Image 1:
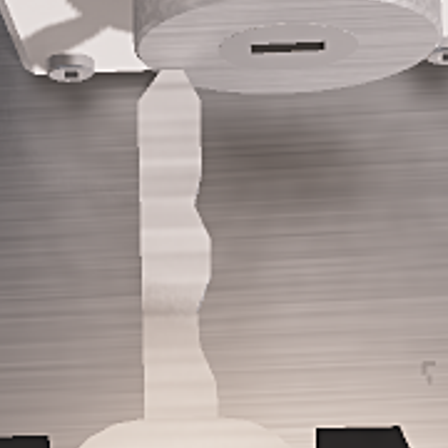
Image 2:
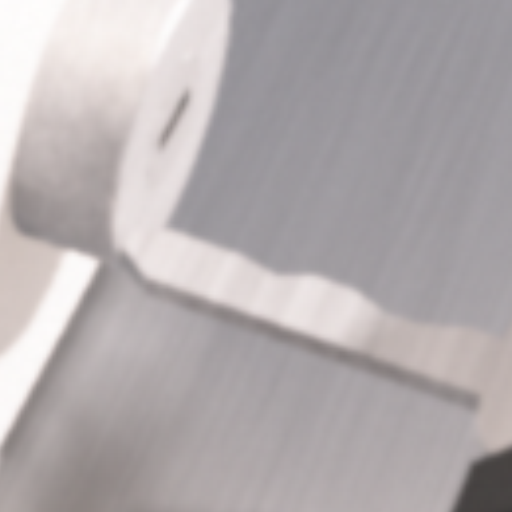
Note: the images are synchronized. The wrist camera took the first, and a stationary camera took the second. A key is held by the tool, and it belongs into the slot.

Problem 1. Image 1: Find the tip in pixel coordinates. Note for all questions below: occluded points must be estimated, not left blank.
(172,73)
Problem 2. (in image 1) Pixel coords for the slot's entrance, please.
(288,47)
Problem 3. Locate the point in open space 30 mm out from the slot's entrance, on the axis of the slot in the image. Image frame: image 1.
(303,386)
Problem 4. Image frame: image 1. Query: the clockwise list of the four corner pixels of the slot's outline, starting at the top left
(250,44), (325,41), (325,50), (251,53)
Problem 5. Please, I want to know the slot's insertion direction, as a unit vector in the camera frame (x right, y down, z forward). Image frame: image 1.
[-0.02, -0.96, 0.28]
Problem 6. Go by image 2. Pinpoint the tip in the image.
(126,247)
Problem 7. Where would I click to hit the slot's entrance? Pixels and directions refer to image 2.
(173,120)
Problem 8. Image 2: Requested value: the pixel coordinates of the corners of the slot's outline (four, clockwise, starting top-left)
(188,85), (187,103), (159,156), (159,137)
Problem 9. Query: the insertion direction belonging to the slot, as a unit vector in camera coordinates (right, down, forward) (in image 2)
[-0.89, -0.29, 0.35]
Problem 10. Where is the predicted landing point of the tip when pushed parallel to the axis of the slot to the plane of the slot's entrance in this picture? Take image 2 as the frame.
(125,247)
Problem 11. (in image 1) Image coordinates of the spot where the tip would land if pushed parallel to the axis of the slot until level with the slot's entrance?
(172,71)
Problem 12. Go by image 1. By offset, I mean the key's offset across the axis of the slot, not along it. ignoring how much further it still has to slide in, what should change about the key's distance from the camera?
make it closer
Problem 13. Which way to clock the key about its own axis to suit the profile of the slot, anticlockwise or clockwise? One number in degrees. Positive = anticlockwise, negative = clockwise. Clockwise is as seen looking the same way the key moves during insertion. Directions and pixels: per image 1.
3
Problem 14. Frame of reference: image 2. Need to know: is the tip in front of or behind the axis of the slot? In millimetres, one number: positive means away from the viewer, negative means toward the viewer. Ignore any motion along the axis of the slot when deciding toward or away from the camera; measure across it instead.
-2.3
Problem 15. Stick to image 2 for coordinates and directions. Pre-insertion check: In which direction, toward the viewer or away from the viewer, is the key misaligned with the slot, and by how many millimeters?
Toward the viewer, 2.3 mm
